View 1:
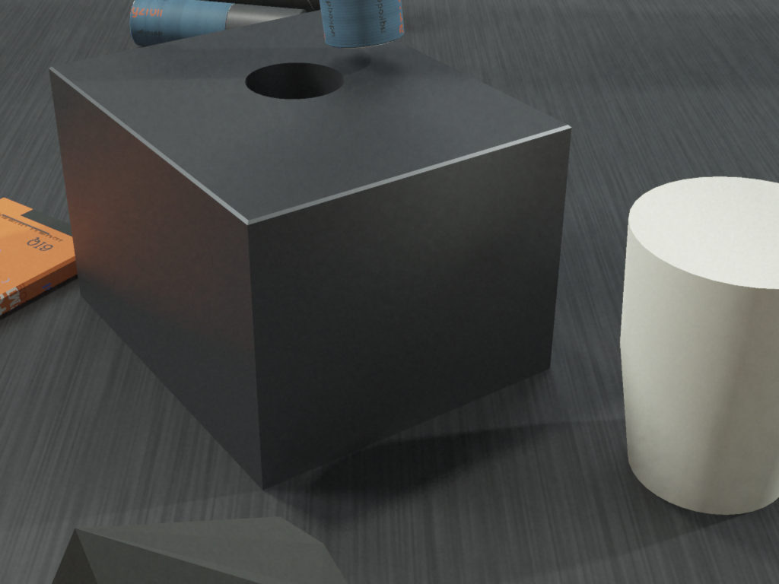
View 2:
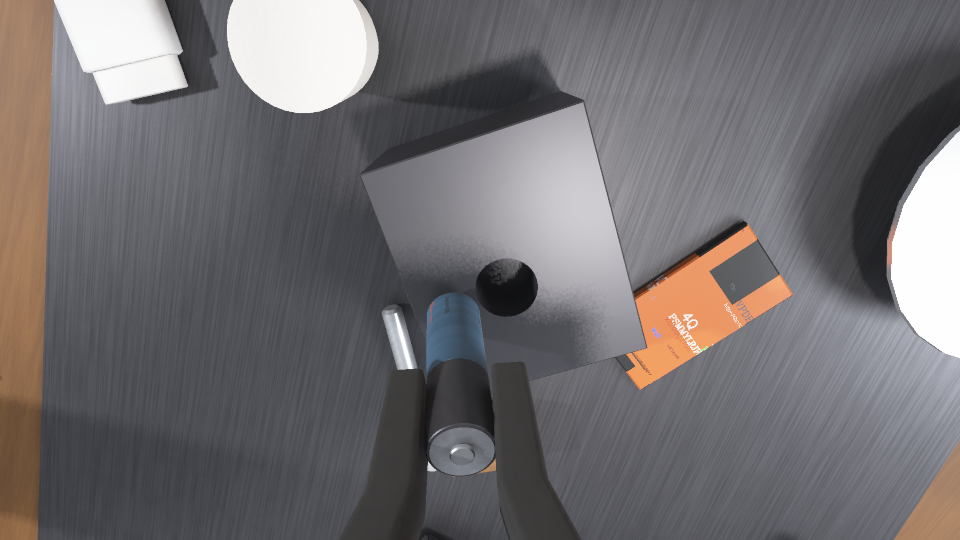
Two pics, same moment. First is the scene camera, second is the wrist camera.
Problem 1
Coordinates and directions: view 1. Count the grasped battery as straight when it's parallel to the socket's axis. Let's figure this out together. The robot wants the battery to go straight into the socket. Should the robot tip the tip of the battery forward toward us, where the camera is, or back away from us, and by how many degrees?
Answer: Back away from us, 7.2 degrees.
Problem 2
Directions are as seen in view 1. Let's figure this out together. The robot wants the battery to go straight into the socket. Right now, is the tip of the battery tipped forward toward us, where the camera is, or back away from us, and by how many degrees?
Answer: Forward toward us, 7.2 degrees.
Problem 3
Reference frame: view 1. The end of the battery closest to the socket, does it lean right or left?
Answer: It leans right.
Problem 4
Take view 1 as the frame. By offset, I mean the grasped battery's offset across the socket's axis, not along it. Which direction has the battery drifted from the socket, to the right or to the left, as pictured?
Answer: It has drifted to the right.
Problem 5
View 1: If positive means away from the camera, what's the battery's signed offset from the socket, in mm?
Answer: +10 mm
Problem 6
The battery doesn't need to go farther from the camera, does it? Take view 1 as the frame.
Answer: No, it doesn't.
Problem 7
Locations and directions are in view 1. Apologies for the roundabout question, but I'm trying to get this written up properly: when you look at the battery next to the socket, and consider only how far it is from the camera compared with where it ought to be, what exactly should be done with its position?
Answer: Move it closer to the camera
